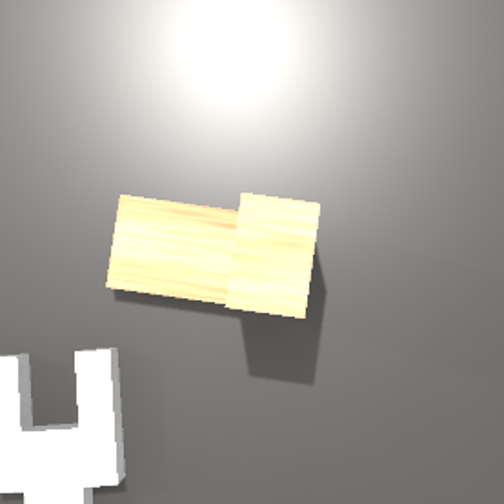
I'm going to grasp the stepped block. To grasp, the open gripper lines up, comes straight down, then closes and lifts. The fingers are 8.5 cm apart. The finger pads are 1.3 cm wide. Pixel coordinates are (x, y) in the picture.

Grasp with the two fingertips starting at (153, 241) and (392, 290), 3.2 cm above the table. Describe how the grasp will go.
It's held firmly, and lifts cleanly.
